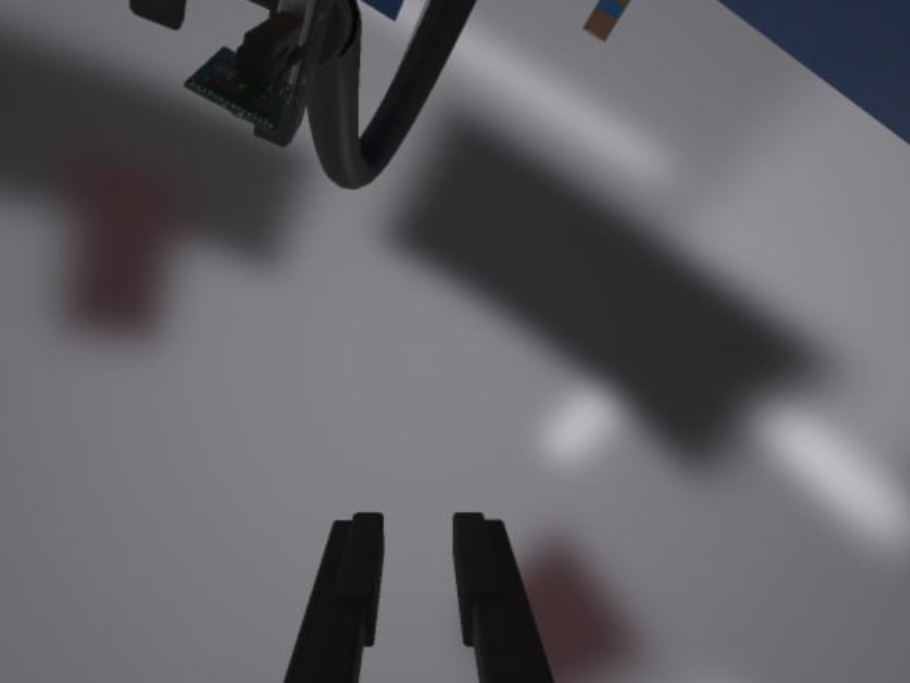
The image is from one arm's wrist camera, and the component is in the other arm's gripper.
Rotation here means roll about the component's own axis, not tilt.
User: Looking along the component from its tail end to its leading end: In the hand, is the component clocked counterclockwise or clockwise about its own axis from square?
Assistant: Counterclockwise
